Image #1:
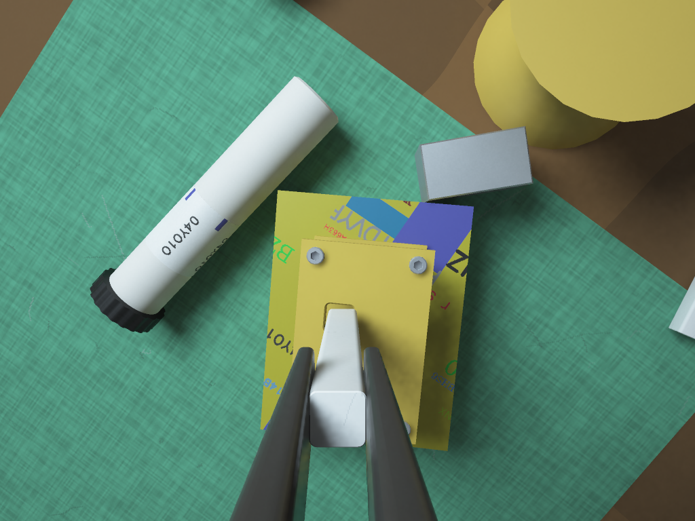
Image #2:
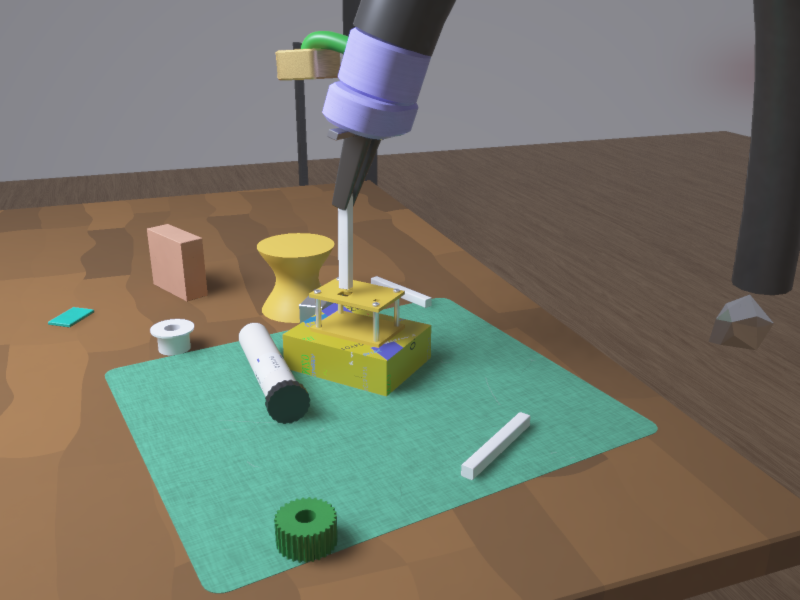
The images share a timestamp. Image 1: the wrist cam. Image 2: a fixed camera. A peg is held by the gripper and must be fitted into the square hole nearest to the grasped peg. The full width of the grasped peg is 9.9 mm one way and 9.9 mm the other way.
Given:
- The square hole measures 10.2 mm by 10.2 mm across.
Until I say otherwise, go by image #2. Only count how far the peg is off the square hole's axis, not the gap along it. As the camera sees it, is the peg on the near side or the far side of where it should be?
the far side
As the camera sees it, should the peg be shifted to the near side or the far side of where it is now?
the near side
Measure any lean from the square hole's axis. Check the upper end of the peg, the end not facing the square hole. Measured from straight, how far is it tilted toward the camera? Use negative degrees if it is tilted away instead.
-4.2°
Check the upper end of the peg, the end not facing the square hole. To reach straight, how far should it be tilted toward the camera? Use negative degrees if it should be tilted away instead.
4.2°
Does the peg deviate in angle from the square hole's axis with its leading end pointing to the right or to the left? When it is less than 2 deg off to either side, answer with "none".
none
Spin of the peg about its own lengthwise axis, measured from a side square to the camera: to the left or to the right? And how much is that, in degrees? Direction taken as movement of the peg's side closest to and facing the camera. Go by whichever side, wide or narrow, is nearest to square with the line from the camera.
Hard to tell from this view: somewhere between 34.0 deg left and 7.0 deg right. I'd look again from closer, or from another side.
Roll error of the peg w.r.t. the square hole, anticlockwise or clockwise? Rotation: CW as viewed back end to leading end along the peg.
anticlockwise
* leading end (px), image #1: (342,322)
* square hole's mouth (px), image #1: (339,318)
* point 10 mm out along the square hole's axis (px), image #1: (336,324)
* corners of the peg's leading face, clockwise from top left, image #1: (328,308), (356,308), (356,336), (328,336)
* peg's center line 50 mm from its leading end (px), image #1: (340,360)
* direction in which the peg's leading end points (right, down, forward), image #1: [0.00, -0.06, 1.00]
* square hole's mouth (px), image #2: (344,293)
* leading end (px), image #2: (346,287)
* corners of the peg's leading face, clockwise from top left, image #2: (338,288), (343,285), (353,286), (348,289)
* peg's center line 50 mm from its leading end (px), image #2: (345,231)
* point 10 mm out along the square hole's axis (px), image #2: (344,282)
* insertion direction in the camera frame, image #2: [0.00, 0.92, 0.38]
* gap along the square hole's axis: 5.2 mm
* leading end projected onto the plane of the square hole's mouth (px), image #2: (346,292)
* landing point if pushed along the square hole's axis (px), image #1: (343,319)
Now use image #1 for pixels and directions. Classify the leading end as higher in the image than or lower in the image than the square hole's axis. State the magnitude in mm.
lower, 0.3 mm
